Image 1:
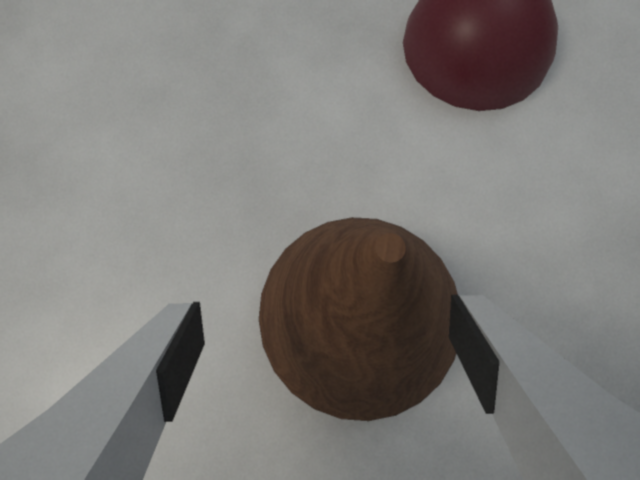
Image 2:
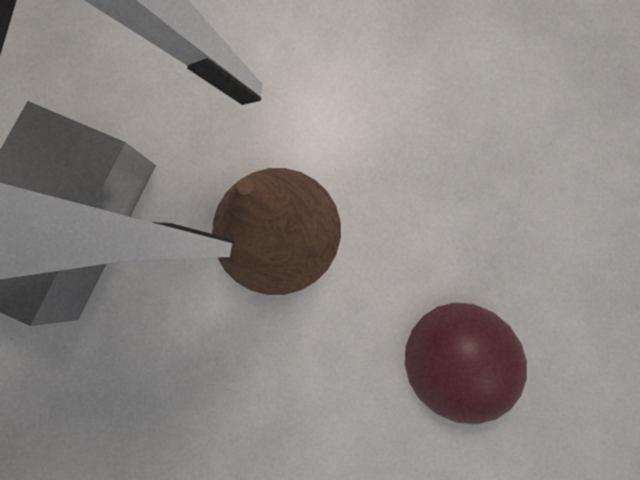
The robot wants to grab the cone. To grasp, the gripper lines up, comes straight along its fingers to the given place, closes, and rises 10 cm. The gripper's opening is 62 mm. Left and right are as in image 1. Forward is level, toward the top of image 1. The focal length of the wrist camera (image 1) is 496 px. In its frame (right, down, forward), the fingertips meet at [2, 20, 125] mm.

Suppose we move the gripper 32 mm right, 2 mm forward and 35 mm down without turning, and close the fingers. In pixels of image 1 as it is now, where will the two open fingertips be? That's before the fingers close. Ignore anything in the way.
[328, 327] and [522, 322]

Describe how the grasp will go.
A finger hits the cone on the way in.

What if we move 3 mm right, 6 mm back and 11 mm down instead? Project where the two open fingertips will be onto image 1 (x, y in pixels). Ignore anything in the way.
[222, 350] and [453, 344]

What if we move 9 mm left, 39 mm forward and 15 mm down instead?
[192, 197] and [396, 191]

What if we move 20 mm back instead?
[197, 406] and [455, 399]

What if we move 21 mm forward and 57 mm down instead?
[243, 283] and [409, 279]

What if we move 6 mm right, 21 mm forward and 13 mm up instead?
[219, 227] and [479, 220]

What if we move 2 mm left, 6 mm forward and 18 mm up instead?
[175, 283] and [457, 275]

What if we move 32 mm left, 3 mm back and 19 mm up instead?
[32, 327] and [322, 319]
